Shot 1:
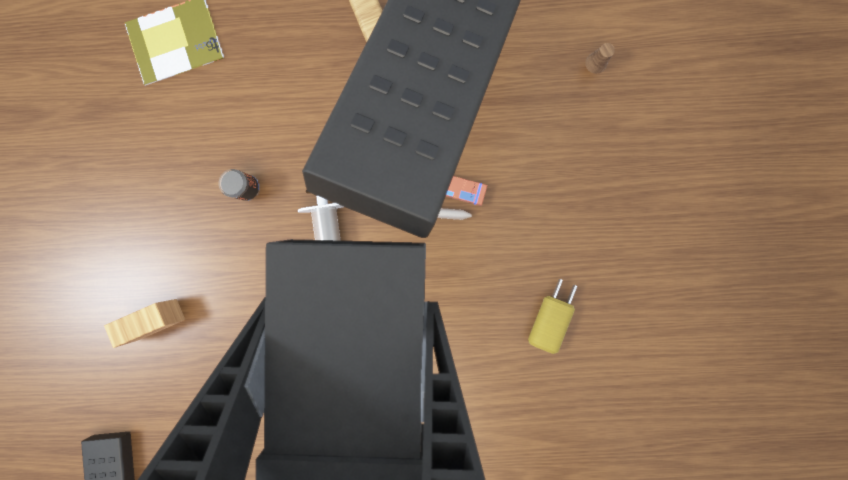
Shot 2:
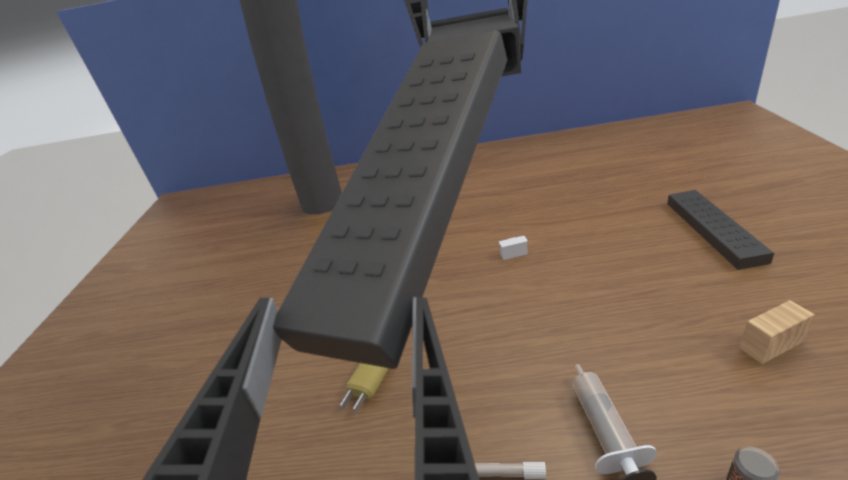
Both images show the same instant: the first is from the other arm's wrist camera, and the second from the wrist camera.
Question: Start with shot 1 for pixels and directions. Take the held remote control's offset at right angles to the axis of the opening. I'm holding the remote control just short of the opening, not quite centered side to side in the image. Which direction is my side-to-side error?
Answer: Rightward.

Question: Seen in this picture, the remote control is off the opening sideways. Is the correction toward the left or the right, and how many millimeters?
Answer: Toward the left, 3.7 mm

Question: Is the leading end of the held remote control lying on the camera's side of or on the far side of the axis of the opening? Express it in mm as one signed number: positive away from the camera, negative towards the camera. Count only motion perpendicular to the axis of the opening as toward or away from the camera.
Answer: -4.9

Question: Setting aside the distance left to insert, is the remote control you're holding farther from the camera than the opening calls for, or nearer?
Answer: Nearer

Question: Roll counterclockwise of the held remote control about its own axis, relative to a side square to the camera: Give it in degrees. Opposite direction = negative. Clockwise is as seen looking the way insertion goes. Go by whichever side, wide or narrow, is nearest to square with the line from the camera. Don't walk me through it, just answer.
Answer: -6

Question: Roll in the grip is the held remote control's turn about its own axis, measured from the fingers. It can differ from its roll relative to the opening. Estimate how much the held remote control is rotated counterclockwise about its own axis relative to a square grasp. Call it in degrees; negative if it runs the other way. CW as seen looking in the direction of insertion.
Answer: 21

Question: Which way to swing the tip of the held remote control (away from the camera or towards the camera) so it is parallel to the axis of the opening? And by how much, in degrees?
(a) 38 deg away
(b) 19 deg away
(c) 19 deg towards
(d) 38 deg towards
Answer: b

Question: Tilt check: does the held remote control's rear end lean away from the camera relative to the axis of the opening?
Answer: yes

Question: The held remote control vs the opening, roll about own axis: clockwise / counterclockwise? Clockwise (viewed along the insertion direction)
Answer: counterclockwise

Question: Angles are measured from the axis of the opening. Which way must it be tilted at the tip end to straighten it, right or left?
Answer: right
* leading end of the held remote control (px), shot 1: [367, 206]
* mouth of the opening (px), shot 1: [352, 242]
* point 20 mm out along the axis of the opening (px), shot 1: [353, 165]
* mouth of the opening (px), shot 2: [475, 58]
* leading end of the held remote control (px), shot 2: [463, 53]
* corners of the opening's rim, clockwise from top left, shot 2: [431, 45], [515, 30], [517, 70], [437, 83]
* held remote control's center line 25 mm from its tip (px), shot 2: [447, 90]
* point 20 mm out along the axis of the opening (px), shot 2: [476, 66]
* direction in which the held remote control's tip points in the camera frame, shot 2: [0.30, -0.79, 0.54]
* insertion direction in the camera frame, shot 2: [0.06, -0.51, 0.86]
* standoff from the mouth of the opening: 9.2 mm
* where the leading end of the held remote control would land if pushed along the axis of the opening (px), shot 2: [463, 49]
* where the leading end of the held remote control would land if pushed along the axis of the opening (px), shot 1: [366, 243]
